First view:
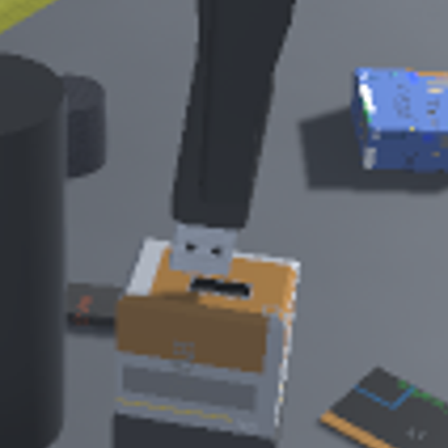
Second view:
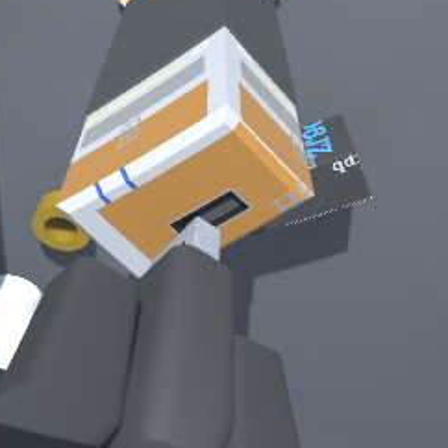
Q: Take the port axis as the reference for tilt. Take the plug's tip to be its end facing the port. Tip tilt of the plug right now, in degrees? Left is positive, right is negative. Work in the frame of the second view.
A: -2°

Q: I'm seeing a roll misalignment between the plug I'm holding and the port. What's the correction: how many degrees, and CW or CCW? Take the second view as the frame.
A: 14° CW

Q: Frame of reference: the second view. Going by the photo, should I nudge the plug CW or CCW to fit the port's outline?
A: Nudge it 14° CW.

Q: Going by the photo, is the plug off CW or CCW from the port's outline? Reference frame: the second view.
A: It's off 14° CCW.

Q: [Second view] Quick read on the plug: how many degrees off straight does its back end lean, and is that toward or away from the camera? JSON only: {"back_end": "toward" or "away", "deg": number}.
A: {"back_end": "toward", "deg": 10}

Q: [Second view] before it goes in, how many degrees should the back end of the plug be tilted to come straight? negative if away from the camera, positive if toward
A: -10°

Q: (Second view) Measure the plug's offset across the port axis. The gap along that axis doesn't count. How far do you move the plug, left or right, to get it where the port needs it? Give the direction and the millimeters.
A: 3 mm right

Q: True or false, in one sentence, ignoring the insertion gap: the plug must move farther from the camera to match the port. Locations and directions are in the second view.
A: False, it must not move farther from the camera.

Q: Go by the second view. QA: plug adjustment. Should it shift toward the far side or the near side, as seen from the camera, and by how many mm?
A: Near side, 3 mm
